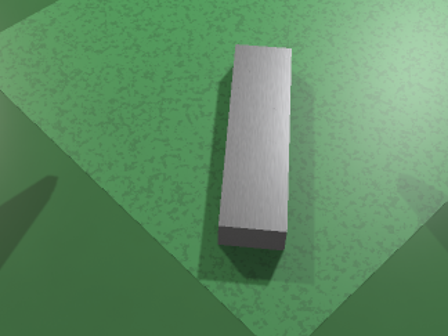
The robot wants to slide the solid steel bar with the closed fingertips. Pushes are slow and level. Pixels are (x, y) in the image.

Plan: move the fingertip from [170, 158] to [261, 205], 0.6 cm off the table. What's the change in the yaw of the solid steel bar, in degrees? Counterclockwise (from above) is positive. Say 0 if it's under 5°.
21
